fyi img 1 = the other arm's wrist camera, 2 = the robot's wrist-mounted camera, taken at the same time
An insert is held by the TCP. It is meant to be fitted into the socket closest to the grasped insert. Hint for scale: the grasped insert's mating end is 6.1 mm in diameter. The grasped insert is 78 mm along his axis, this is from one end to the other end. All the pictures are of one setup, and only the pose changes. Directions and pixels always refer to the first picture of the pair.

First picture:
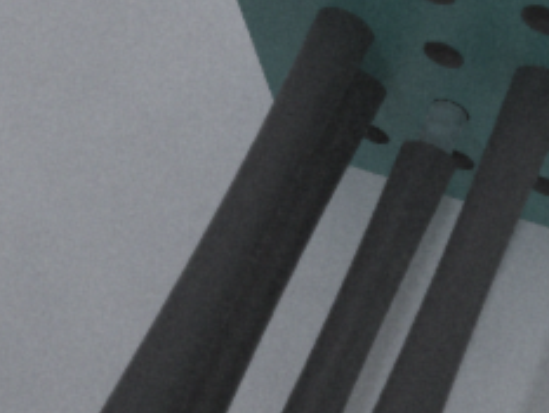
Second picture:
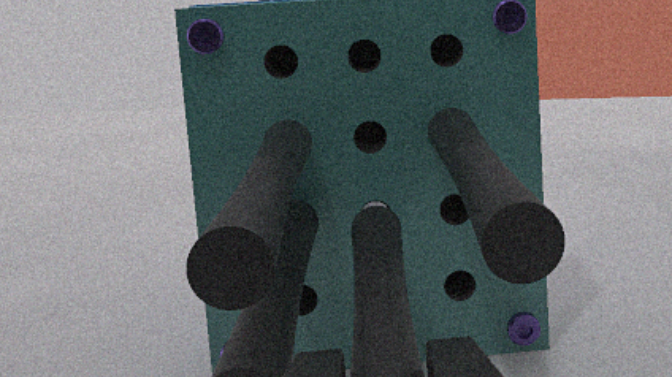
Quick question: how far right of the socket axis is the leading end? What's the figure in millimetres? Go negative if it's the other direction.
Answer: 0
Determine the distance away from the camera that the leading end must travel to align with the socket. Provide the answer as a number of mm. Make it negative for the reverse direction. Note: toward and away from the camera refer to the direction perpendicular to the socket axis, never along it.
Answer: 0
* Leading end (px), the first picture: (449, 111)
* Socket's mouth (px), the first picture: (450, 110)
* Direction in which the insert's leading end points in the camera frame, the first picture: [0.33, -0.81, 0.49]
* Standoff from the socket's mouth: 0 mm

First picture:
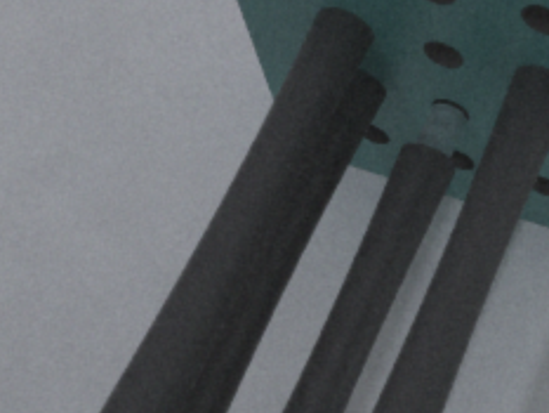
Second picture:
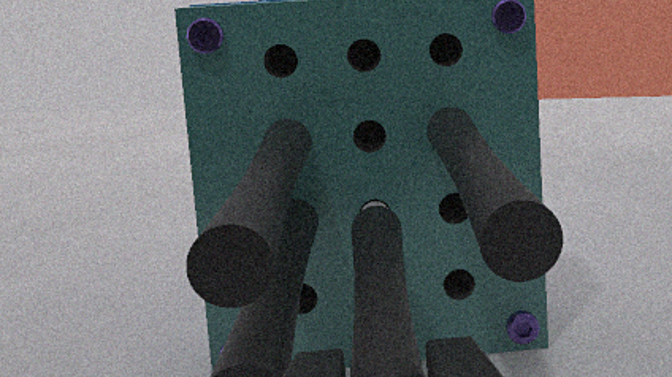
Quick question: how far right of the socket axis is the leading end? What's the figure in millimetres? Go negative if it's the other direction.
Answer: 0
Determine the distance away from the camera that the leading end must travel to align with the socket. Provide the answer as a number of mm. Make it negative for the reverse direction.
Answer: 0
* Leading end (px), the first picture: (449, 113)
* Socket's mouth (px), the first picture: (450, 110)
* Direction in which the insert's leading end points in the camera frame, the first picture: [0.33, -0.81, 0.49]
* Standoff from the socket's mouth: 1 mm

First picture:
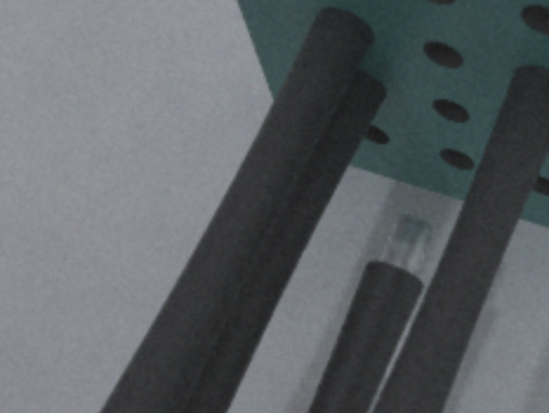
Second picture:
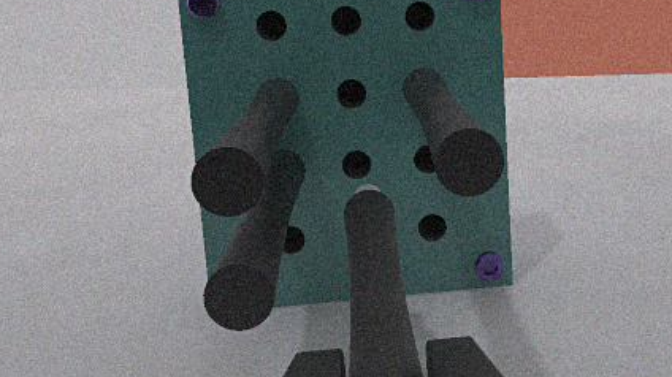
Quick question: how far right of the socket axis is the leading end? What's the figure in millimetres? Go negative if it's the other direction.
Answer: 2
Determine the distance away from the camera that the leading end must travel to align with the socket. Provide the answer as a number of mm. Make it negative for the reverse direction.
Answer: -1
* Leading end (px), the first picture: (416, 224)
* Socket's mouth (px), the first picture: (450, 110)
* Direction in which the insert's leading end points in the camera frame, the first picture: [0.32, -0.83, 0.46]
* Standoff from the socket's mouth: 20 mm

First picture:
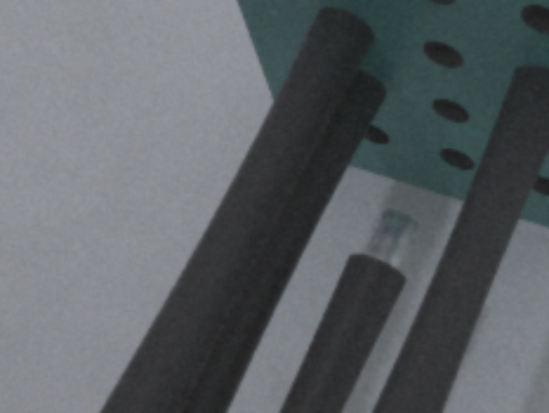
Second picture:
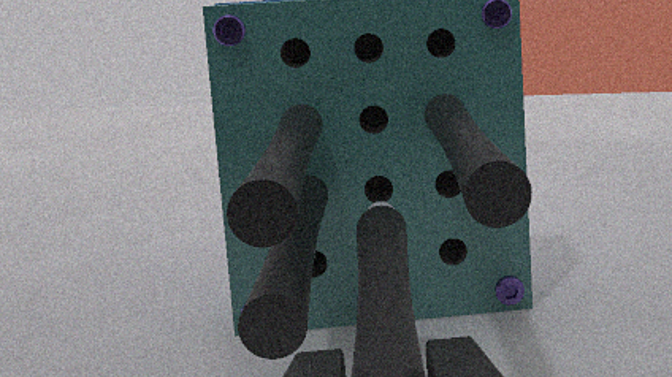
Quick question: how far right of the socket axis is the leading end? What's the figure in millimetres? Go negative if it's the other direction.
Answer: 0
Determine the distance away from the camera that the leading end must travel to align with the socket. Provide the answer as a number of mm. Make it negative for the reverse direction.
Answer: 0
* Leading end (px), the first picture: (401, 219)
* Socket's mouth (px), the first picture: (450, 110)
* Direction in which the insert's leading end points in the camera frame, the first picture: [0.34, -0.81, 0.49]
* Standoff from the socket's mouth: 21 mm
